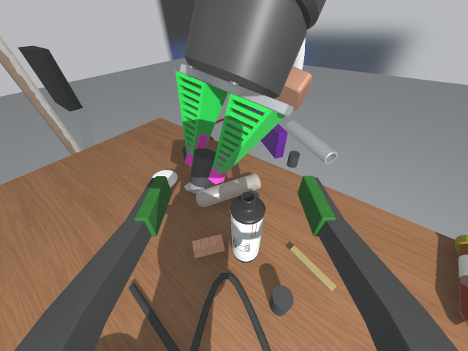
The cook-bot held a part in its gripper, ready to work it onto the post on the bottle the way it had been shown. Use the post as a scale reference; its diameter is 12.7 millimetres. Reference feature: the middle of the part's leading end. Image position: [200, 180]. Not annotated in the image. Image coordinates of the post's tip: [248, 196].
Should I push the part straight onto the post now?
No. Swing the part's tail end 17.2 degrees left and 8.8 degrees towards the camera, pivoting on its bottom. Shift the part 40.5 mm right and 11.4 mm towards the camera. Then push it straight on.
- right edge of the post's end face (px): [255, 196]
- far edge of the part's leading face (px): [200, 174]
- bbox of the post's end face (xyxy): [241, 191, 255, 202]
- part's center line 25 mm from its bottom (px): [205, 155]
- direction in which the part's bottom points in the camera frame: [-0.27, 0.82, 0.51]
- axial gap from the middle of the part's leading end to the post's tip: 12.4 mm
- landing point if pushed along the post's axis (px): [202, 190]
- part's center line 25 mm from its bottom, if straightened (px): [195, 157]
